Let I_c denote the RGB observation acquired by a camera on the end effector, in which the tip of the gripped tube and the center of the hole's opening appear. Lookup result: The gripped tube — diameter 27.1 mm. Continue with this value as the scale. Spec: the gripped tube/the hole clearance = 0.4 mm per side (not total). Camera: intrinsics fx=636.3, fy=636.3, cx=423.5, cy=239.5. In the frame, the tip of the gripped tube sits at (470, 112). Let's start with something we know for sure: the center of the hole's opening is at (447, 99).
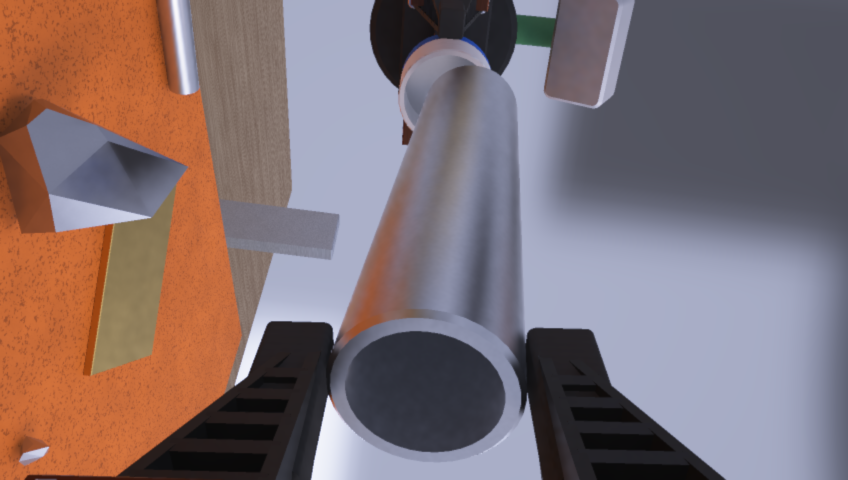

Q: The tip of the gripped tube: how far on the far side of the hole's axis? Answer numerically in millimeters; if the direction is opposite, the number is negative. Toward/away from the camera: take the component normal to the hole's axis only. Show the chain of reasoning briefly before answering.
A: Leading end at (470, 112), hole at (447, 99)
Gap along the axis ≈ 19.4 mm
Pushed straight in, it lands at (467, 92)
Its miss has a component of 4.3 px to the near side
Scale that way ≈ 3.08 px/mm
Offset = 4.3 / 3.08 = 1.4 mm
Final answer: -1.4
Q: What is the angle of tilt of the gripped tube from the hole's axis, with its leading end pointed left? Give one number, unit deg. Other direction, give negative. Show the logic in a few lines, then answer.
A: Leading end at (470, 112)
50 mm back along its center line: (458, 184)
If it were straight, that would be at (480, 183)
The difference has a component of 22.2 px left
At about 4.5 px/mm, that's 22.2 / 4.5 = 4.9 mm
Its rear end leans asin(4.9 / 50) = 6° that way, so its leading end points right
Final answer: -6
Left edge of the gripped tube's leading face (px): (424, 115)
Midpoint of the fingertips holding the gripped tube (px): (429, 346)
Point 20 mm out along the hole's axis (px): (448, 119)
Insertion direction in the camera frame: [0.02, -0.49, 0.87]
